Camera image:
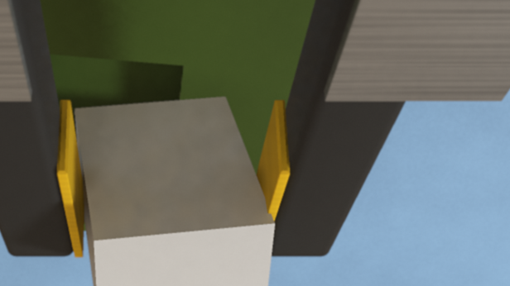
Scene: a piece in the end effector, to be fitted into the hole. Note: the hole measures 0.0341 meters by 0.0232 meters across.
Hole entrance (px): (106, 102)
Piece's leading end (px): (150, 143)
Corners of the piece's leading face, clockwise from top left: (74, 108), (225, 96), (220, 174), (79, 187)
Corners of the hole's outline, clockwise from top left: (32, 52), (183, 65), (174, 148), (33, 137)
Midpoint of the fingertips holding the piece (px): (168, 226)
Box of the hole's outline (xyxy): [32, 52, 183, 148]
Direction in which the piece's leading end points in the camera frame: [-0.14, -0.63, 0.77]
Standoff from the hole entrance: 22 mm
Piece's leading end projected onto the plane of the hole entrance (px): (154, 87)
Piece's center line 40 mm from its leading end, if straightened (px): (142, 274)

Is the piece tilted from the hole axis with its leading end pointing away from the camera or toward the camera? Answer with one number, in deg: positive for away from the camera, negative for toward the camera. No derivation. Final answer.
1.6

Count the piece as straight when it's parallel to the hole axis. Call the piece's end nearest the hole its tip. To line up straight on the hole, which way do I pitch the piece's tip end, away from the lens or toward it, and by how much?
Toward the lens, 1.6°

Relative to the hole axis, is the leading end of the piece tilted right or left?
Left

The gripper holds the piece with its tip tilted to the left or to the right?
The tip is tilted to the left.

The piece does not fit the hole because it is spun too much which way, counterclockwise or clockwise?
counterclockwise

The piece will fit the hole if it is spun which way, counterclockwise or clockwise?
clockwise

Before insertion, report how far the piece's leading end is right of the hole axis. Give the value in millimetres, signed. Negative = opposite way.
11

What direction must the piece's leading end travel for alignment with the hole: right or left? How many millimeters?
Left, 11 mm

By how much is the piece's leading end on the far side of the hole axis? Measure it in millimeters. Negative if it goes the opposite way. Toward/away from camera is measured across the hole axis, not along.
-5

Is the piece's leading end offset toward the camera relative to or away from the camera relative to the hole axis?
Toward
